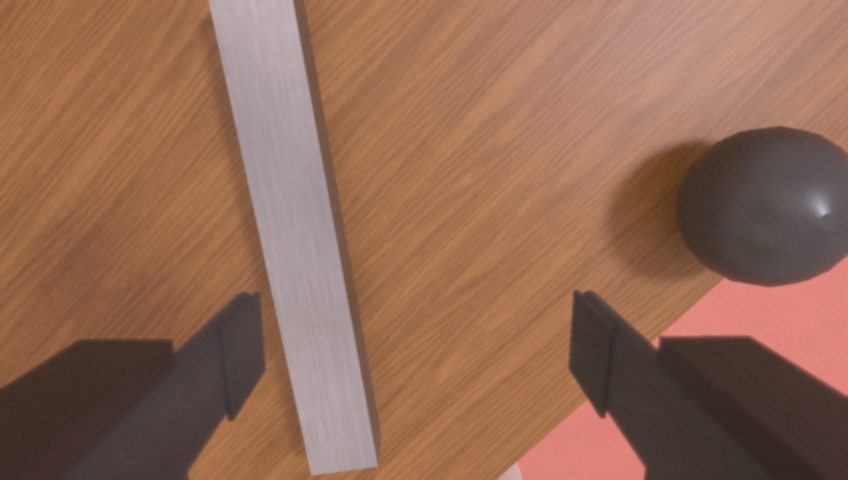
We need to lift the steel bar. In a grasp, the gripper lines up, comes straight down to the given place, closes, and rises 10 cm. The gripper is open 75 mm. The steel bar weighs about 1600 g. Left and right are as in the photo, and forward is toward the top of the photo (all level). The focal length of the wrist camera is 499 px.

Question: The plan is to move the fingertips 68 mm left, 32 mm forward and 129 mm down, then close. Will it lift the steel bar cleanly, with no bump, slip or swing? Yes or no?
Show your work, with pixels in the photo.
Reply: Open fingertips: (197, 164) and (353, 163)
Their height above the table: 9 mm
Way in: clear.
The fingers overlap it by 17 mm from their tips.
Width at the pads: 38 mm
Once gripped, the pads press on it about 10° from head-on.
Weight: about 1600 g
Center of mass: (307, 249), 42 mm horizontally from the middle of where it's gripped
That's more twist than the pads can resist.
Answer: No

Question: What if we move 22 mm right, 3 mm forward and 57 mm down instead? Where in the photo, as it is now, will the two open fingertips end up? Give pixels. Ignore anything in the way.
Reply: (373, 258) and (584, 257)

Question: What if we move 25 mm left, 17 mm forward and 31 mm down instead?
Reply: (205, 237) and (458, 236)
